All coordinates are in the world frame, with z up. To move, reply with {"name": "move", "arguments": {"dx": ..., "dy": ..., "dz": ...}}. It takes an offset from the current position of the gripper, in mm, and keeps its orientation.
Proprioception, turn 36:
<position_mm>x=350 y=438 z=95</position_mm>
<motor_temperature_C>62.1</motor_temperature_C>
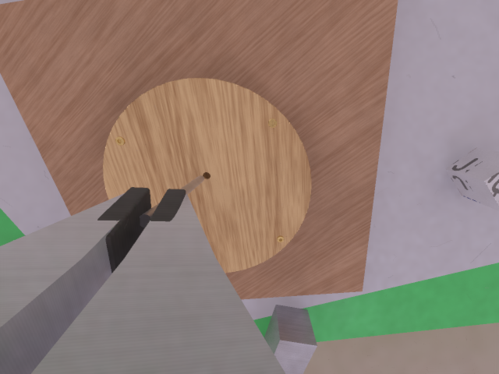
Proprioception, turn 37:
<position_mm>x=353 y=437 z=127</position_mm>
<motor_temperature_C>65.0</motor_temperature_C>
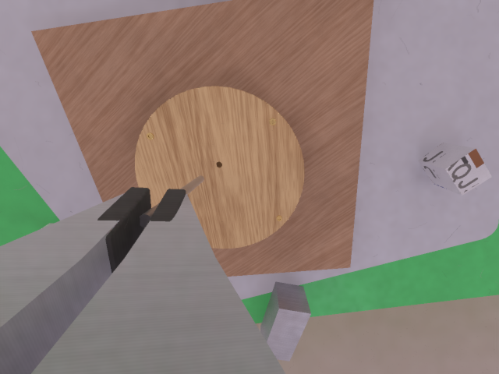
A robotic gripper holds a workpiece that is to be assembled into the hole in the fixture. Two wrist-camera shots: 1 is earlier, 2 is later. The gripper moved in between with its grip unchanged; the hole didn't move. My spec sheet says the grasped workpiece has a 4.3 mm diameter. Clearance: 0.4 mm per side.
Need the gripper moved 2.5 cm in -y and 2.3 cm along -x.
{"name": "move", "arguments": {"dx": -23, "dy": -25, "dz": 0}}
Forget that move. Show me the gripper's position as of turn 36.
x=350 y=438 z=95
